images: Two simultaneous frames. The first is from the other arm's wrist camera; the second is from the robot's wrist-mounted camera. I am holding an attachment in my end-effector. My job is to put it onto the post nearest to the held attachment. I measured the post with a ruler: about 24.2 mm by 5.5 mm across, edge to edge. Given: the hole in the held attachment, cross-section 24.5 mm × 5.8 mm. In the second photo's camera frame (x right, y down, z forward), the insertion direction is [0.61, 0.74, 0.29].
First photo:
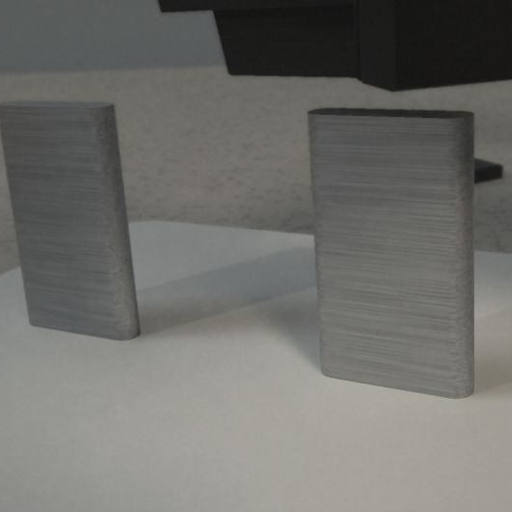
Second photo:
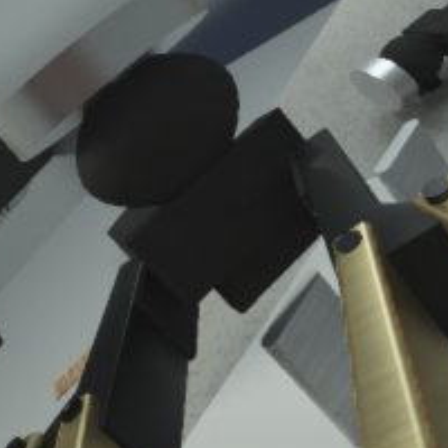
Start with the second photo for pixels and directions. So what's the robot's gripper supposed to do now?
Swing the attachment's rear end 11° to the near side, pivoting on its leading end. Turn it 15° counterclockwise, as seen from its rear end. Shift the attachment 4.5 mm left and 5.3 mm to the near side. Then slide it straight on.

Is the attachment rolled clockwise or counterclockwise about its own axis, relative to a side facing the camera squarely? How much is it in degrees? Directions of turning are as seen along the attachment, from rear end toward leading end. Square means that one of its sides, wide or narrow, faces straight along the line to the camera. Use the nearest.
counterclockwise, 11°

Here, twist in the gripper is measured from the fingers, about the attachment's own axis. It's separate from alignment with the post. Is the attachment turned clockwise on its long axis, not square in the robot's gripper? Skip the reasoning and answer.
no
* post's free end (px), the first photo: (387, 112)
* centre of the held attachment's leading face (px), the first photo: (334, 62)
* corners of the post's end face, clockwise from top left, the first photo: (301, 114), (319, 107), (478, 111), (464, 118)
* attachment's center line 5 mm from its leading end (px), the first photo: (327, 26)
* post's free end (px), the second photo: (290, 306)
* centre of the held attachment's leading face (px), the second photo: (279, 266)
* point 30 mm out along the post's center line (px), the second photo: (215, 220)
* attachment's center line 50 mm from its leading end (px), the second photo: (147, 115)
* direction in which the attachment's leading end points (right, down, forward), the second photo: [0.65, 0.75, 0.10]
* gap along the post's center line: 7.2 mm
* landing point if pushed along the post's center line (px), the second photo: (296, 285)
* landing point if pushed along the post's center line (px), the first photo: (336, 115)

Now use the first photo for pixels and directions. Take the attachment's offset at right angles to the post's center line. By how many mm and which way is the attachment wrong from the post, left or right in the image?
6.9 mm left

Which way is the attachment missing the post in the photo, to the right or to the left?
It's missing it to the left.

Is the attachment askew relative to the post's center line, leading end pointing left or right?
right

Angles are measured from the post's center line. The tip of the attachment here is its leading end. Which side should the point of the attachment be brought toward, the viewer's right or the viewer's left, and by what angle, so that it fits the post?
The viewer's left, 9°

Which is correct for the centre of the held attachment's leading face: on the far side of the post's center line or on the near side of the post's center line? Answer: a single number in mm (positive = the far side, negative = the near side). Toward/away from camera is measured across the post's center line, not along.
+0.1
